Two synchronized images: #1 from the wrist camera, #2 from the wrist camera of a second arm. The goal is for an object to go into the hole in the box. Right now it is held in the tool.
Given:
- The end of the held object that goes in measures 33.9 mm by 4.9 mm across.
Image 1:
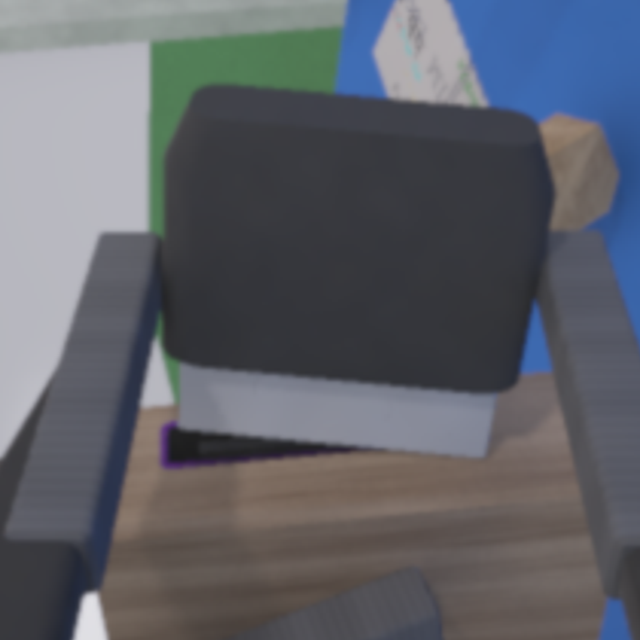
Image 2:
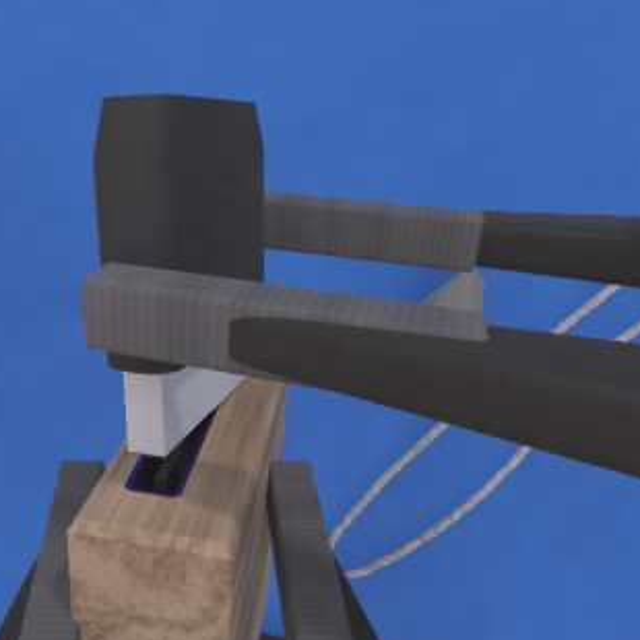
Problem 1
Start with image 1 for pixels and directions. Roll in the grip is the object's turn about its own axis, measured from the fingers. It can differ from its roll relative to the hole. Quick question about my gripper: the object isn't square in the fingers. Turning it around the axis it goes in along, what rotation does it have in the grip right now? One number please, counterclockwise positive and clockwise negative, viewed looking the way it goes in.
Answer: -2°
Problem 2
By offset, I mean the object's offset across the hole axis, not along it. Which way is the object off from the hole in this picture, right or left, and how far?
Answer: Right, 1.6 mm
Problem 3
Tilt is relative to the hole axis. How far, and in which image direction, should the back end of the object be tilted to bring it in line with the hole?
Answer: 5° to the left
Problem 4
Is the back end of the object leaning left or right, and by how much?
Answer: Right, 5°
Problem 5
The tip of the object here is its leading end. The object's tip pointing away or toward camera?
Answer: toward
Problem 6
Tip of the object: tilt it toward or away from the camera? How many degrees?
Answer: Away, 6°
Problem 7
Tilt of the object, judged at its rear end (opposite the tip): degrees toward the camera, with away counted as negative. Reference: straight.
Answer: -6°
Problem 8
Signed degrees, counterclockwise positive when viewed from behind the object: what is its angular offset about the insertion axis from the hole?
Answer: -9
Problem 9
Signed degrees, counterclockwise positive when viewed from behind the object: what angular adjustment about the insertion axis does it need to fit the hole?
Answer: +9
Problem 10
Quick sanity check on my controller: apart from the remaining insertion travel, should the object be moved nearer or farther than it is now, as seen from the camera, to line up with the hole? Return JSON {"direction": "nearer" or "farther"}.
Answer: {"direction": "farther"}
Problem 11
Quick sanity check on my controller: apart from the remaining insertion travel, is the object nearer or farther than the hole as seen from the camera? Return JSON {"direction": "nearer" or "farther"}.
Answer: {"direction": "nearer"}
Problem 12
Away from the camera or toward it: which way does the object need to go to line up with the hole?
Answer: away
